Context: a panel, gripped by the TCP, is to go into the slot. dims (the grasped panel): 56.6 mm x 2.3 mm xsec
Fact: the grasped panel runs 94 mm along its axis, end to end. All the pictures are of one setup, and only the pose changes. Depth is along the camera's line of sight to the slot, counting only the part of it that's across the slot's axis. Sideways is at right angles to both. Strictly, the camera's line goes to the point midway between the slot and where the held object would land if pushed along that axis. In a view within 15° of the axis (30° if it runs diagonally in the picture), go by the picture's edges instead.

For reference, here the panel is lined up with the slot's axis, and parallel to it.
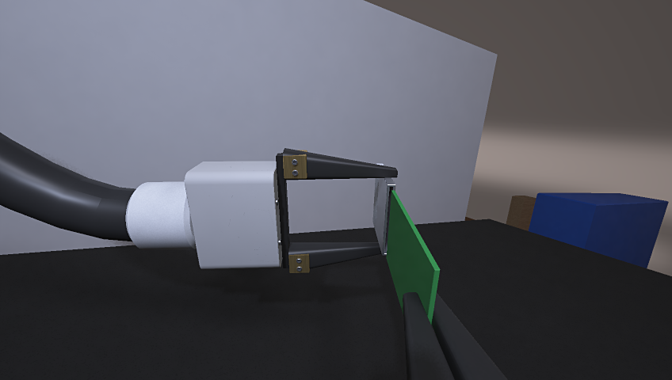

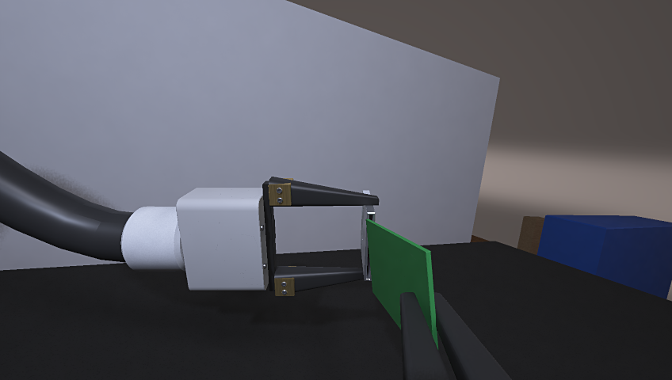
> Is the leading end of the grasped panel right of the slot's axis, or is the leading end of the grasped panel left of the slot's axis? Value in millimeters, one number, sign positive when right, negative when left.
-0.1
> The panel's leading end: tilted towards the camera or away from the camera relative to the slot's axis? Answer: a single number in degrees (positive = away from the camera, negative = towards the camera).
12
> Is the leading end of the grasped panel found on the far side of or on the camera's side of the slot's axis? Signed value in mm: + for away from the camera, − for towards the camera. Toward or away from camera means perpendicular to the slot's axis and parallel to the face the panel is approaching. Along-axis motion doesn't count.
0.0

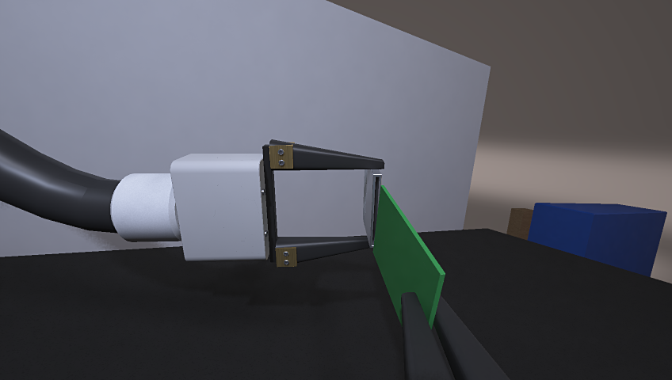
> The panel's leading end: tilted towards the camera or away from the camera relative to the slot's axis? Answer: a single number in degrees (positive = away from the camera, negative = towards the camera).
-8
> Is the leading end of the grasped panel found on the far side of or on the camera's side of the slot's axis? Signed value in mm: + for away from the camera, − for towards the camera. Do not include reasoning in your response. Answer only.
2.7

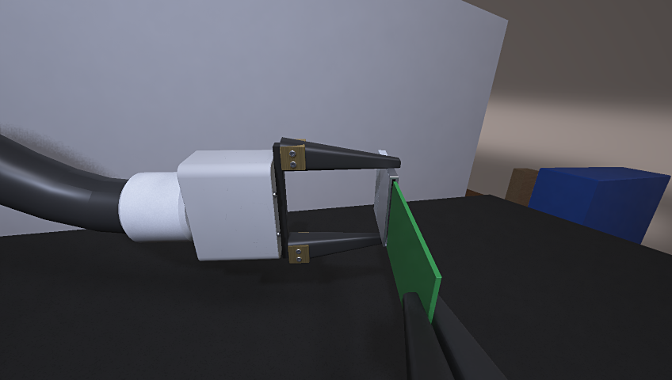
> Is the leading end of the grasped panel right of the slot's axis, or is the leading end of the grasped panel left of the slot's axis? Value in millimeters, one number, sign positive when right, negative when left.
0.0
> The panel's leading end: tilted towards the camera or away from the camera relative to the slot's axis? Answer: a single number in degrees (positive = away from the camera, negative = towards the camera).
0
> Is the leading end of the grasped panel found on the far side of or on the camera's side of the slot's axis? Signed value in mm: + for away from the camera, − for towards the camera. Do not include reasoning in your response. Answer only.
0.0

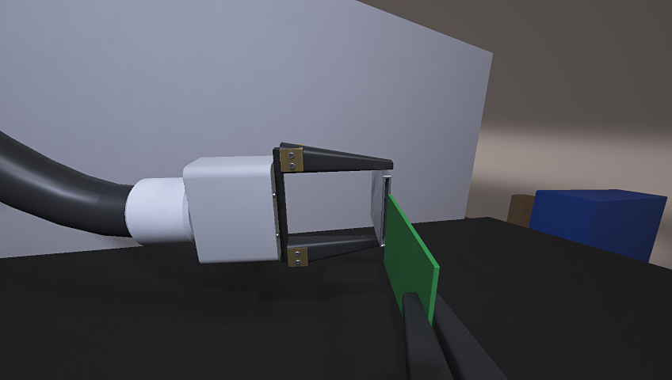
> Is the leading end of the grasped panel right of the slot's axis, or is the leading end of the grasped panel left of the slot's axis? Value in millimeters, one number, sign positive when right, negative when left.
-3.5
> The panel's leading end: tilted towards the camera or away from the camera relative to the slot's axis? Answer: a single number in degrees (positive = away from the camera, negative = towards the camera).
1
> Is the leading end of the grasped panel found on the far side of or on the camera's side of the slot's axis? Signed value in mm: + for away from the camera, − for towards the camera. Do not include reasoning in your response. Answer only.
8.0

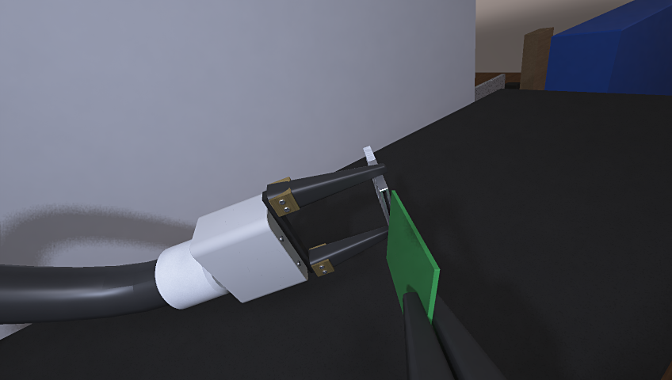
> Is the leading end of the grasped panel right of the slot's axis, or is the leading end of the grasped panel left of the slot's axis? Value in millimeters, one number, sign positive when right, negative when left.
-3.1
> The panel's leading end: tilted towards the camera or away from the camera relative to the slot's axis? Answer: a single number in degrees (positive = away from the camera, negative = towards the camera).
20
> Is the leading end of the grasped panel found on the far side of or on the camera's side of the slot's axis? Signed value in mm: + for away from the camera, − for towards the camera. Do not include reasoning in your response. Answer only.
-2.0

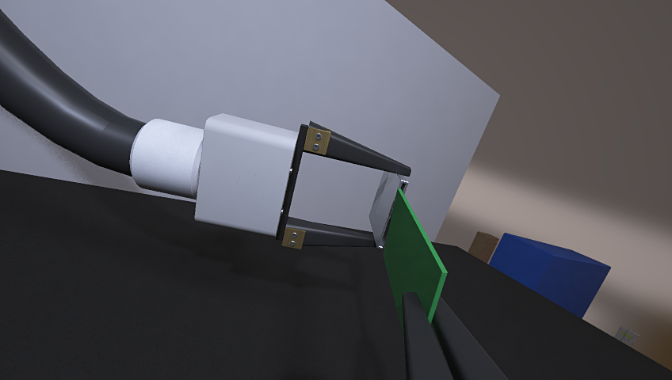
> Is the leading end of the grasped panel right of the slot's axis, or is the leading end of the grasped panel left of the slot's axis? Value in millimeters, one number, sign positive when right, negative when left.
-2.5
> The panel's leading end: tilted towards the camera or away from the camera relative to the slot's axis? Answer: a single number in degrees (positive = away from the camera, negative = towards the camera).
-1
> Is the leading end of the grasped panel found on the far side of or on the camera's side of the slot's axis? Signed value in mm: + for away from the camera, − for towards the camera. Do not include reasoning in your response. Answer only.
-1.5

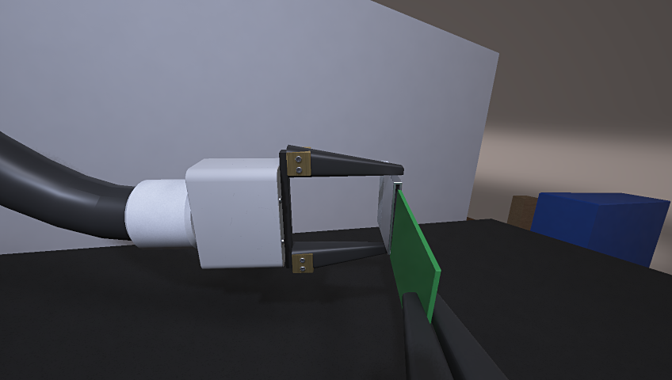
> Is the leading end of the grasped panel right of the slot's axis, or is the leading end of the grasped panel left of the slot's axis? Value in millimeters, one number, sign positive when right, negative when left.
-1.2
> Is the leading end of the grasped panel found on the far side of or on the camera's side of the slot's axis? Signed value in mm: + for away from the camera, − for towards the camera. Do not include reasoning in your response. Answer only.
2.6
